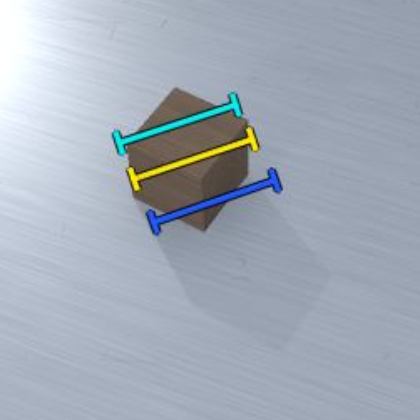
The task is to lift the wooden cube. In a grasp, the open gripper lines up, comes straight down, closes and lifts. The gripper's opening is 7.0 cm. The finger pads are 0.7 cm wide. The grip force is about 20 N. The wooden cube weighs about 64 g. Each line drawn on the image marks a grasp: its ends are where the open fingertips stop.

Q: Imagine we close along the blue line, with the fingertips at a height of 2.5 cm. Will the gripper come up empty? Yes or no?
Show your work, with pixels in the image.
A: Open fingertips: (153, 222) and (274, 180)
Way in: clear.
The fingers overlap it by 2.2 cm from their tips.
They only catch its edge, so the first finger pushes it aside.
Answer: Yes
